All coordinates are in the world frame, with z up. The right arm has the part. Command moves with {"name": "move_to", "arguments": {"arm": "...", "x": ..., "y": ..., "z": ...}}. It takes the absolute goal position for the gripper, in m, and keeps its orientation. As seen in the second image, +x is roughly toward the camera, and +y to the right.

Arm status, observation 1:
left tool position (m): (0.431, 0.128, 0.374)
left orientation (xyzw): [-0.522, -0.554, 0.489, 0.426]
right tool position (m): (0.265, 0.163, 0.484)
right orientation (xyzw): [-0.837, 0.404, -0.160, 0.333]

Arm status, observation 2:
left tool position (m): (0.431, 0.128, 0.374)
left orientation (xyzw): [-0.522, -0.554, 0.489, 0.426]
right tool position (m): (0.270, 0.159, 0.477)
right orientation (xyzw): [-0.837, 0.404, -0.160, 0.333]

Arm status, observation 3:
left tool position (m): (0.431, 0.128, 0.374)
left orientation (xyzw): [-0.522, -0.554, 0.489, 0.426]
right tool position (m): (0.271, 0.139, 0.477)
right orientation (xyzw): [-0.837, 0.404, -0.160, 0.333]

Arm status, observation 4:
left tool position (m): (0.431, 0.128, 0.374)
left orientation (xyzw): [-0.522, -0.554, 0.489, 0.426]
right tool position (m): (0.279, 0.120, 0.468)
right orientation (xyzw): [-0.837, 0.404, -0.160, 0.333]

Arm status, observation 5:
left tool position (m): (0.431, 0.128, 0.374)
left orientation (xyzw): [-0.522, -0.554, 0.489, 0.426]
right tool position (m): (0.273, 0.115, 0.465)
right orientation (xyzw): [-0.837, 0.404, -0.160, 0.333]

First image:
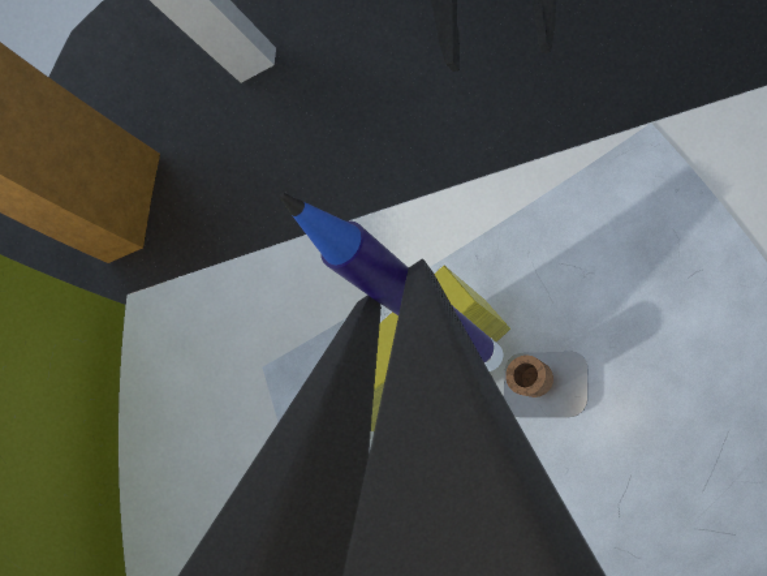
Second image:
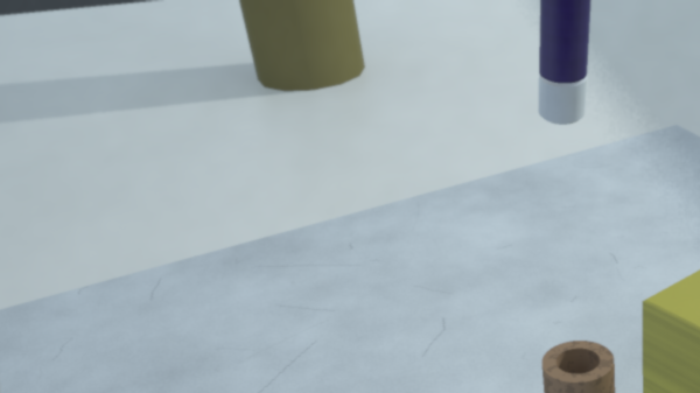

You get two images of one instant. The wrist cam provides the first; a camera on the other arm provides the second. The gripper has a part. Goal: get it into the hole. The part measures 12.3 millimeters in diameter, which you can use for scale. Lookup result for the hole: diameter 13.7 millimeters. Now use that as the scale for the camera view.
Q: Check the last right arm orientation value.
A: [-0.837, 0.404, -0.160, 0.333]
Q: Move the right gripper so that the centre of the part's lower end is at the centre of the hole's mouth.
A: {"name": "move_to", "arguments": {"arm": "right", "x": 0.272, "y": 0.116, "z": 0.386}}
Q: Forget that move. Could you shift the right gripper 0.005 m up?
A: {"name": "move_to", "arguments": {"arm": "right", "x": 0.273, "y": 0.115, "z": 0.470}}
